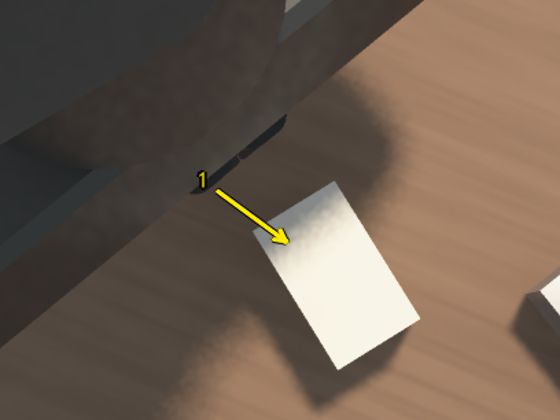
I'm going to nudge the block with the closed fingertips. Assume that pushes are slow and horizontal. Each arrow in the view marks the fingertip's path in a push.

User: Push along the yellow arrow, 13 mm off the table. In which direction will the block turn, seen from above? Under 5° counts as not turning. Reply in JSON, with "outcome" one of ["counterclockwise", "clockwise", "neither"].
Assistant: {"outcome": "neither"}
